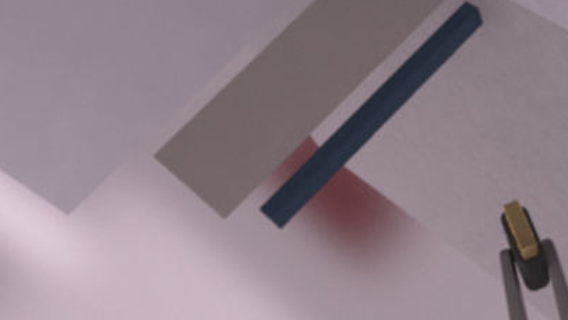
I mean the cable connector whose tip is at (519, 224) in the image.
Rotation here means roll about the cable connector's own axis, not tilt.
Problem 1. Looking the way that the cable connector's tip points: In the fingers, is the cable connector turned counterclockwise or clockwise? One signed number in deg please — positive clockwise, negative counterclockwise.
11

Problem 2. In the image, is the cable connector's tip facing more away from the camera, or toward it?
Toward

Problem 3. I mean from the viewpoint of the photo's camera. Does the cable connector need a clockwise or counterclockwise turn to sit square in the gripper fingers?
Clockwise

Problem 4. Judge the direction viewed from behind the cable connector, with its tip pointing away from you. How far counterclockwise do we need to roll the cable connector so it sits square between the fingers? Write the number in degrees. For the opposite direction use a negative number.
11
